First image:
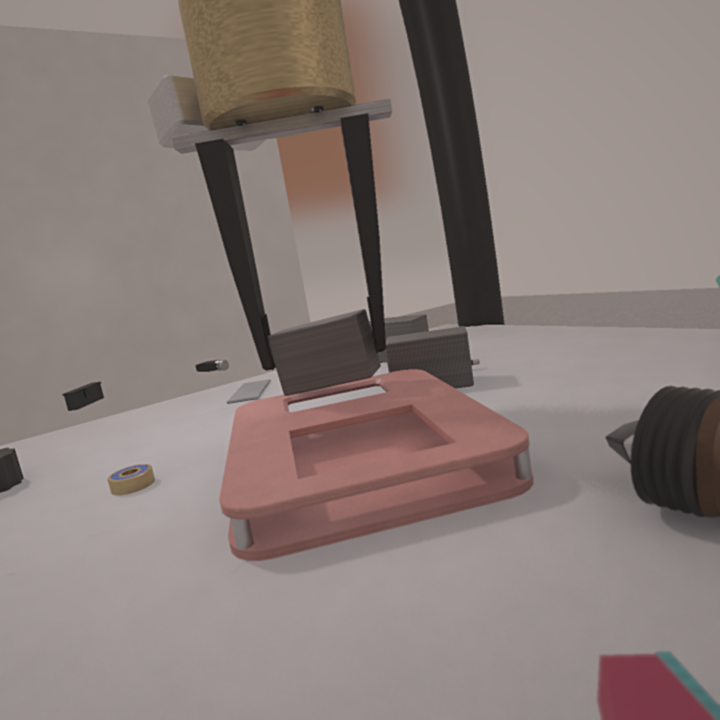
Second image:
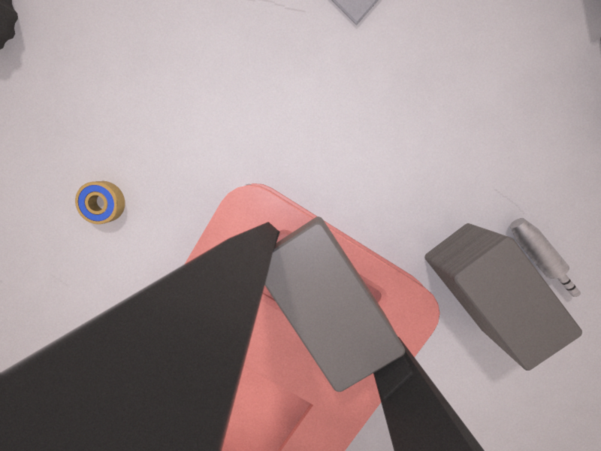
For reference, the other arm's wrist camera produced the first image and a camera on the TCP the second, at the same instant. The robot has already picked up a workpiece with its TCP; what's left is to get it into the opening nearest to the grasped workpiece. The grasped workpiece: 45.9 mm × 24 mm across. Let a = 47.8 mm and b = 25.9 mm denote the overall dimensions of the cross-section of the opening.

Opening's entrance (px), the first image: [336, 394]
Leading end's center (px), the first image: [333, 381]
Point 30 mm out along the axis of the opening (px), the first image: [325, 334]
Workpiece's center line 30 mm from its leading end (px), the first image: [316, 323]
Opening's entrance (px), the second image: [316, 291]
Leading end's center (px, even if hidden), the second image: [326, 282]
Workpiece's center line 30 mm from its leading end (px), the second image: [328, 308]
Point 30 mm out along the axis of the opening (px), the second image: [320, 326]
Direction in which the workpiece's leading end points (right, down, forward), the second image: [0.07, -0.07, 0.99]
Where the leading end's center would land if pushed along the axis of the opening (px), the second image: [325, 278]
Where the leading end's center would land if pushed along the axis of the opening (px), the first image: [335, 391]
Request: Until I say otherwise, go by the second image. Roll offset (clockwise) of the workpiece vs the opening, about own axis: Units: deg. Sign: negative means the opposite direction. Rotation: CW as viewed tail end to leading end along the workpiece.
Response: 24
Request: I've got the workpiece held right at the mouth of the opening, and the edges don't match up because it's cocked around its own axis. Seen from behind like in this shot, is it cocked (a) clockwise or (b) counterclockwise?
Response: a
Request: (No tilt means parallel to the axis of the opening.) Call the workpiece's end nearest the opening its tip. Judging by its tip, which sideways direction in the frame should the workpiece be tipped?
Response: Left
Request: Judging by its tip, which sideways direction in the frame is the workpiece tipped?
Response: Right
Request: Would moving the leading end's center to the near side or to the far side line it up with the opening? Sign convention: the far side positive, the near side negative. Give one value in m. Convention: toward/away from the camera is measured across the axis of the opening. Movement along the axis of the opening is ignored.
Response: 0.0046
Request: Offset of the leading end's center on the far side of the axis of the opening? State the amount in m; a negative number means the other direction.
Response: -0.0046
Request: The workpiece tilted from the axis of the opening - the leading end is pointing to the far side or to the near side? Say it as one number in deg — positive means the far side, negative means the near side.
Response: 6
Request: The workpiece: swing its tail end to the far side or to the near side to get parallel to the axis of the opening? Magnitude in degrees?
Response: Far side, 6°
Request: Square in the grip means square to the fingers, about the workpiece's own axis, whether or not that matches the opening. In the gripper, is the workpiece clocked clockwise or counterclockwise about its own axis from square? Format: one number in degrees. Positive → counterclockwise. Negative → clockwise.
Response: -14
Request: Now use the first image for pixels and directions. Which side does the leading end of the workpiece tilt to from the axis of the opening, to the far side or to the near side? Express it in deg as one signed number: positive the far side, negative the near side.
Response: -2
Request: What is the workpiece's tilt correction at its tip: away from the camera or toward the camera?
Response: The tip needs 2° away from the camera.
